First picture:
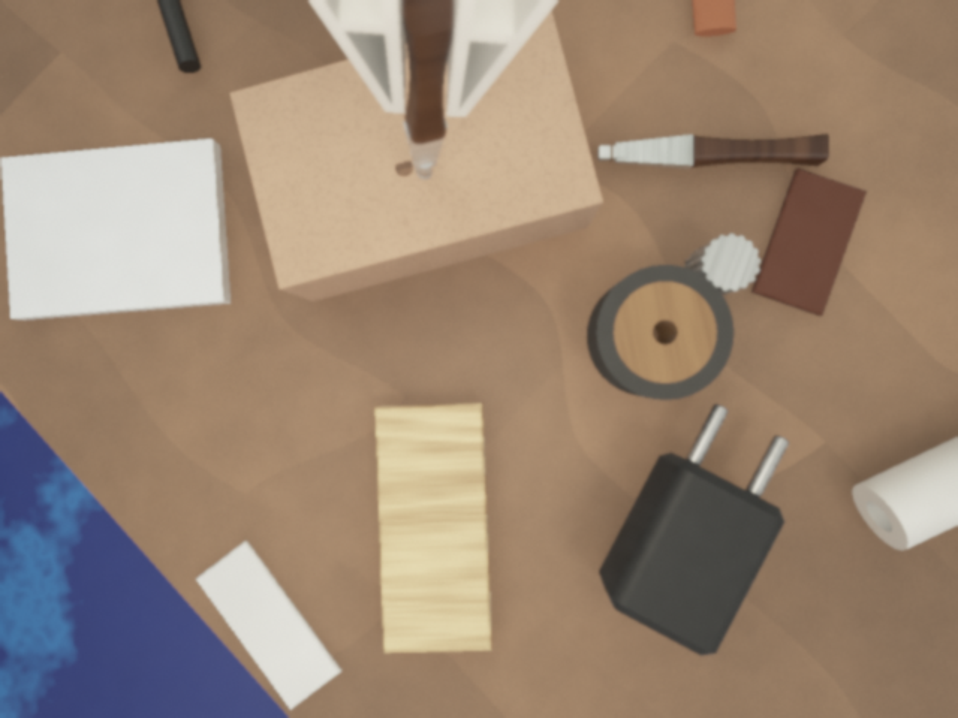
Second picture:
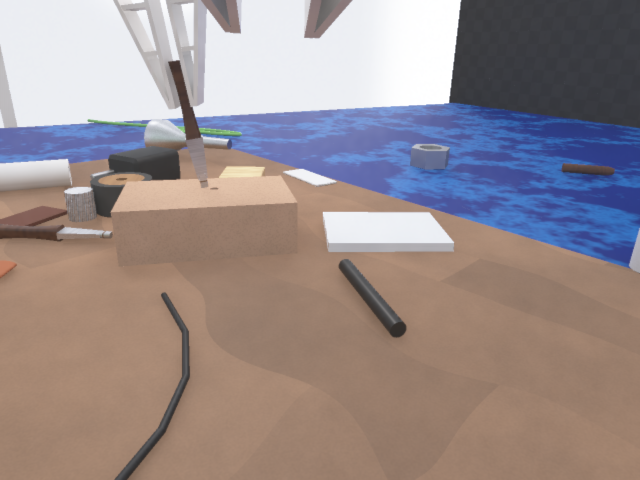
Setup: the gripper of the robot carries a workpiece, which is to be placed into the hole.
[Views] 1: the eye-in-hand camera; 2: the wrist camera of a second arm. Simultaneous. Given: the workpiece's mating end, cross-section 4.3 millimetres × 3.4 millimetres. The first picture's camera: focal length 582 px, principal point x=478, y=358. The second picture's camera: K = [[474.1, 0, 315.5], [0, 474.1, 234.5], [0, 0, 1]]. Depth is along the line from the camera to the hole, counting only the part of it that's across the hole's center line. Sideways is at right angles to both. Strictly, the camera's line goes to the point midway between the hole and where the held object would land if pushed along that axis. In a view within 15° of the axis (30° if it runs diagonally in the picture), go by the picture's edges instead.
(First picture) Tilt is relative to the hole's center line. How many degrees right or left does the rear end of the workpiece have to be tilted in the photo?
8° left.

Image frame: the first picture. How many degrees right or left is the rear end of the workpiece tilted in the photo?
8° right.

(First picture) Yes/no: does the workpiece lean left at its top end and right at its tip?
no

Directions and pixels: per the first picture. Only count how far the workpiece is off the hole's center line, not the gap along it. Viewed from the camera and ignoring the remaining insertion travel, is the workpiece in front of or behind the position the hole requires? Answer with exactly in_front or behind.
in_front

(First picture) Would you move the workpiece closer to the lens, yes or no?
No

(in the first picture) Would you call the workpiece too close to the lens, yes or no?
Yes

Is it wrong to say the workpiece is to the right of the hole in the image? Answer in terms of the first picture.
No

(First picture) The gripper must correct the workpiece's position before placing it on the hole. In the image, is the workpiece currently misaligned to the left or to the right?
To the right

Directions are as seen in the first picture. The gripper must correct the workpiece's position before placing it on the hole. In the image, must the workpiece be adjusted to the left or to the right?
To the left
